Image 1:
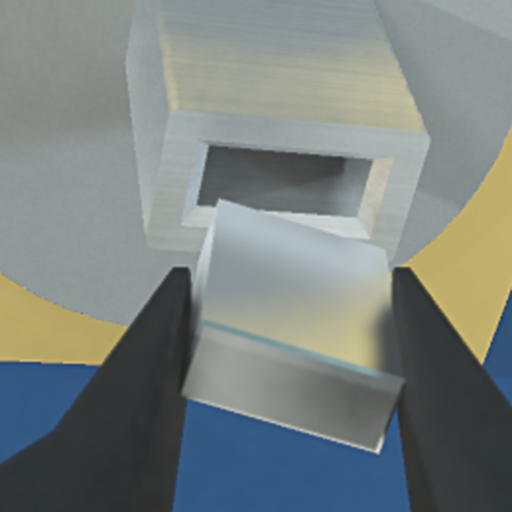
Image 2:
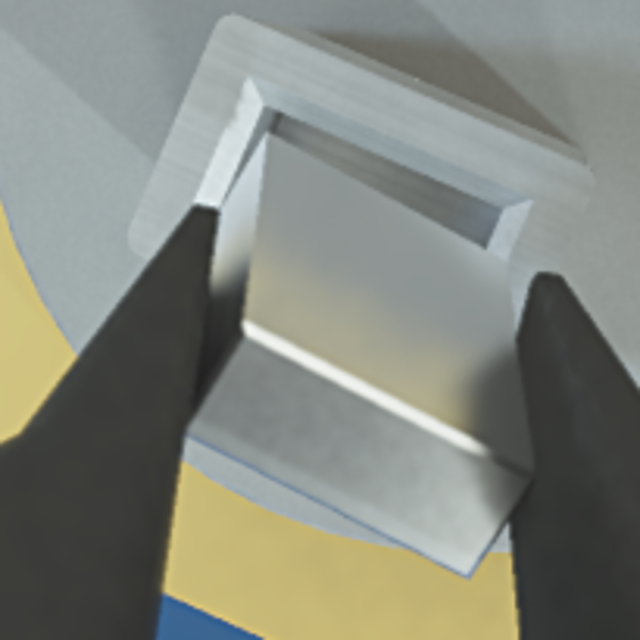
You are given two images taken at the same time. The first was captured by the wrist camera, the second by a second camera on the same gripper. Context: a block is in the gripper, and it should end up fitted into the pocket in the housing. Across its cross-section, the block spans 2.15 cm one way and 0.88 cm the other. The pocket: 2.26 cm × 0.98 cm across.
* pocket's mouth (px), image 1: [287, 191]
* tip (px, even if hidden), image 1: [291, 254]
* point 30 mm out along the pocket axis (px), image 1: [326, 343]
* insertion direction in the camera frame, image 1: [-0.16, -0.59, 0.79]
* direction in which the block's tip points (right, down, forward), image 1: [0.00, -0.34, 0.94]
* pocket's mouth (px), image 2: [358, 210]
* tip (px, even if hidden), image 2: [359, 239]
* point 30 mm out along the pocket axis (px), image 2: [319, 234]
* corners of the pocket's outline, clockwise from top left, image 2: [260, 104], [503, 210], [457, 316], [215, 210]
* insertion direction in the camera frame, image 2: [0.09, -0.02, 1.00]
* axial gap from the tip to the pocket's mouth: 14.7 mm
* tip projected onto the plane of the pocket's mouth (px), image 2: [375, 227]
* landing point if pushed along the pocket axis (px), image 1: [274, 185]
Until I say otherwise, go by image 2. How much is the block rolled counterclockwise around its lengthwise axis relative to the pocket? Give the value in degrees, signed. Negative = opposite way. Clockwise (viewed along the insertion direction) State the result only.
-7
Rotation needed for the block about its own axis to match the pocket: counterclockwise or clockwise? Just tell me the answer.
counterclockwise
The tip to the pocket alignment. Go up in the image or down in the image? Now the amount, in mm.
1.5 mm up
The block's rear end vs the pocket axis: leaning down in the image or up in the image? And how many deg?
18° down
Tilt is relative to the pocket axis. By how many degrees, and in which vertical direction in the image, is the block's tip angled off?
18° up
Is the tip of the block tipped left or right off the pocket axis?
left
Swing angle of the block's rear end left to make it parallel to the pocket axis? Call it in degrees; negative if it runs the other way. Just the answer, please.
5
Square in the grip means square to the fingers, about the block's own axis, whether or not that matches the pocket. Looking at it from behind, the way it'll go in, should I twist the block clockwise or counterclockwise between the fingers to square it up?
counterclockwise
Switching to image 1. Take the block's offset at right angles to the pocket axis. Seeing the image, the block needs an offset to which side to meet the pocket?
The right
